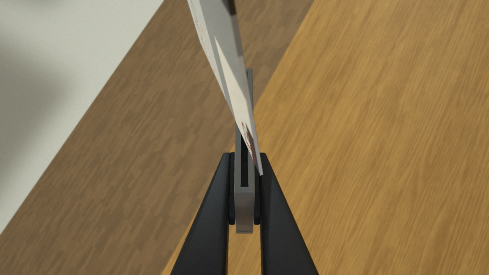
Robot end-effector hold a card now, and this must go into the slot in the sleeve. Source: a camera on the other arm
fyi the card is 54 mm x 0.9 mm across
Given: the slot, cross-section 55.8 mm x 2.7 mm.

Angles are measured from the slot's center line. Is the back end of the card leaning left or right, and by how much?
Left, 7°
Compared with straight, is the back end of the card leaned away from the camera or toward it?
Toward the camera
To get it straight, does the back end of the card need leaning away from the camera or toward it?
Away from the camera
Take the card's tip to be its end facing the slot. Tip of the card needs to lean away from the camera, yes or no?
No
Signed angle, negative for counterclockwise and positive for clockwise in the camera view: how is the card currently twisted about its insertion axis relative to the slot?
-21°
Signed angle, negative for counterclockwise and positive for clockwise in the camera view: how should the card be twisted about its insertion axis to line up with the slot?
21°
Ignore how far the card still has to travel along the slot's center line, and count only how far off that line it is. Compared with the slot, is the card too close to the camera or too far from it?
Too close
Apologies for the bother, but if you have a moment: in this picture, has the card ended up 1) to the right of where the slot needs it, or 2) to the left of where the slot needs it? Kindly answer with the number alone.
2
